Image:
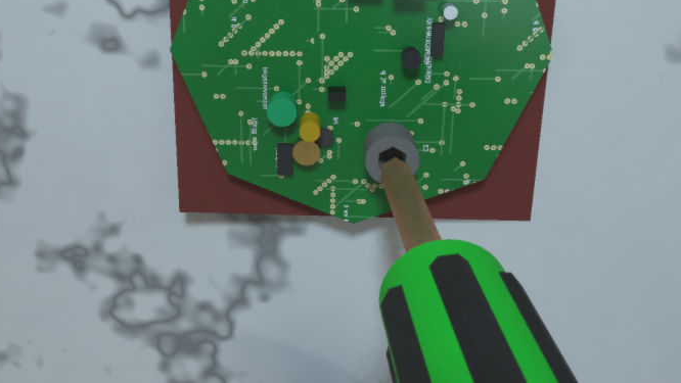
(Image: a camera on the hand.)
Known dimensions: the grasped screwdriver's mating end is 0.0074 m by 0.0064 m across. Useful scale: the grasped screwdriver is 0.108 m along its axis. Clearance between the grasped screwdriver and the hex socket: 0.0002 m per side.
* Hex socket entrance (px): x=392, y=161
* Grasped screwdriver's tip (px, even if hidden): x=394, y=170
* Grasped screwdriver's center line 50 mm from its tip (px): x=438, y=282
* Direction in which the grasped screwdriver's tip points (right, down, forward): [-0.02, -0.32, 0.95]
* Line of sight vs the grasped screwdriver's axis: 25.3°
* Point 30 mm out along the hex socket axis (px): x=403, y=216
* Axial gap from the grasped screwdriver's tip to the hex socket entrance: 5.9 mm
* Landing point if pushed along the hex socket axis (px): x=392, y=161
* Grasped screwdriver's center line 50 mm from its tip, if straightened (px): x=416, y=282
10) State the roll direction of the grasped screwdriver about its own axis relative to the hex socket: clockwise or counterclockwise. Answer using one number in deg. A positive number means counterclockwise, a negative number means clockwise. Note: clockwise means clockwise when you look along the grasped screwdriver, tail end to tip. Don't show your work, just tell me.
+0.6
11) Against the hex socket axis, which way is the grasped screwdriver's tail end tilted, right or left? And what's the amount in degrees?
Right, 4.2°
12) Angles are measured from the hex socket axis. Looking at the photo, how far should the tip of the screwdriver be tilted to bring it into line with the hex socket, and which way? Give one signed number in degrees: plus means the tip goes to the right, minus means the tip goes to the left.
4.2°
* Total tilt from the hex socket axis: 4.3°
